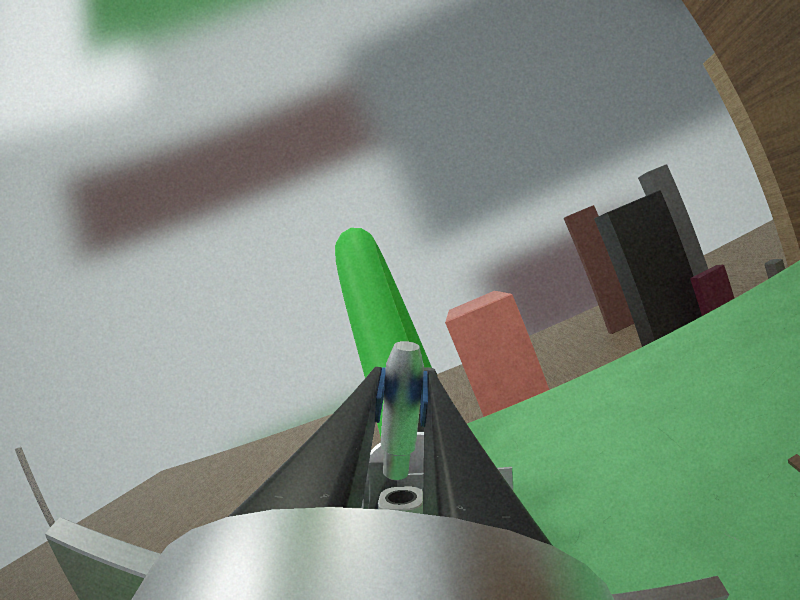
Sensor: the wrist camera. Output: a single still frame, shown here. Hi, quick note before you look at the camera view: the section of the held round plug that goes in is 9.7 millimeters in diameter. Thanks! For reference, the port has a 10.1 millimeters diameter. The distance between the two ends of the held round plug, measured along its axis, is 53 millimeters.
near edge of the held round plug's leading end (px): (395, 480)
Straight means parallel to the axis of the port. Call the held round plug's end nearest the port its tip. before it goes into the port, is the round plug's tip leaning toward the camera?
no
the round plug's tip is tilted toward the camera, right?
no
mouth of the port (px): (401, 497)
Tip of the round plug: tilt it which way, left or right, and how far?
7.5° to the right
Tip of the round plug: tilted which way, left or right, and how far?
7.5° to the left
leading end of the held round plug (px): (395, 474)
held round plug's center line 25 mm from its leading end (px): (400, 419)
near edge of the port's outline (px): (401, 503)
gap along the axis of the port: 10.6 mm
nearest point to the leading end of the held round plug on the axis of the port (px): (399, 473)
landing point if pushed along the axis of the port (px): (397, 498)
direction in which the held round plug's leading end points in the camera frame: [-0.07, 0.96, 0.27]
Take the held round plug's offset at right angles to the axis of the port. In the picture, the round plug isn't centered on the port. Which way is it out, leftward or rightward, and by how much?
Leftward, 1.5 mm
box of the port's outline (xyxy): [388, 491, 413, 503]
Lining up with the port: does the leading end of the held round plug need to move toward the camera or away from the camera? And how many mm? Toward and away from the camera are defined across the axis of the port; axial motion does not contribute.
1.2 mm away
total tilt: 14.9 degrees
